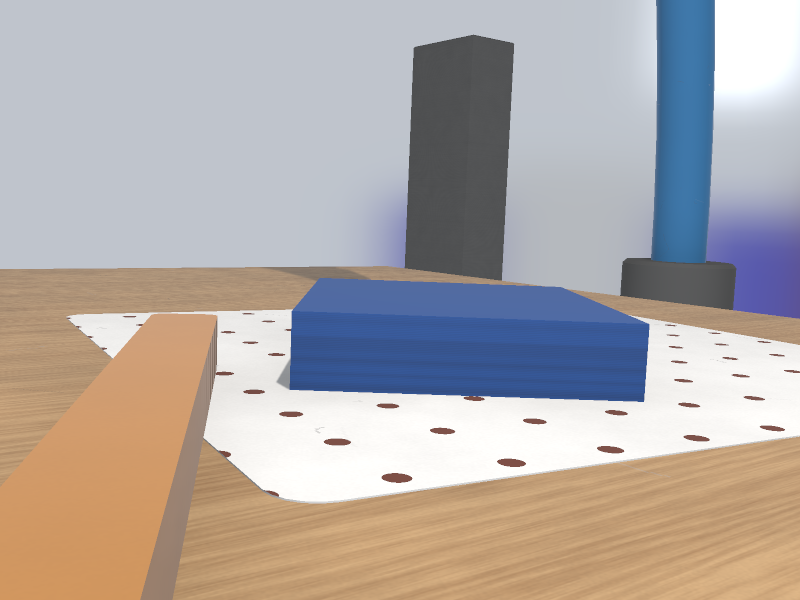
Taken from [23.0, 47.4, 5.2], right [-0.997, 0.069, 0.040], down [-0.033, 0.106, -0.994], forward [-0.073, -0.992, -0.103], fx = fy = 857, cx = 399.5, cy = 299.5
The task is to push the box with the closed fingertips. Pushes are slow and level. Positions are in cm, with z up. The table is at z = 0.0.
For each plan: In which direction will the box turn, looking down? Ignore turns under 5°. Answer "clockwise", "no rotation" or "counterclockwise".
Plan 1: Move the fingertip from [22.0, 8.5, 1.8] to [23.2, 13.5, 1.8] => counterclockwise
